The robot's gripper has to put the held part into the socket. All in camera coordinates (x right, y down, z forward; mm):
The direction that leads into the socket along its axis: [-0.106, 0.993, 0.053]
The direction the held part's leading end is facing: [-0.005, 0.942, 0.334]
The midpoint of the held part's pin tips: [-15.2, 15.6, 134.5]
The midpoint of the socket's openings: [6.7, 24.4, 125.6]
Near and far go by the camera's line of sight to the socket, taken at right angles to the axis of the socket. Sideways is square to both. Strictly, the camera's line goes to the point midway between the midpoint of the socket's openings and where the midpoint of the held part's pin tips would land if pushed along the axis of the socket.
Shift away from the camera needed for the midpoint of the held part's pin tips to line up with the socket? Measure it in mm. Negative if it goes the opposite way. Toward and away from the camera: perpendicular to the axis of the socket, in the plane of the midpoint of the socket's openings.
-9.5

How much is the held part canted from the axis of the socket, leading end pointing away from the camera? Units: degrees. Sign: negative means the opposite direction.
16.5

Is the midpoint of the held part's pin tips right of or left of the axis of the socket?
Left

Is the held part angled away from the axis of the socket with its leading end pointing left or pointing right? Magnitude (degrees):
Right, 5.7 deg
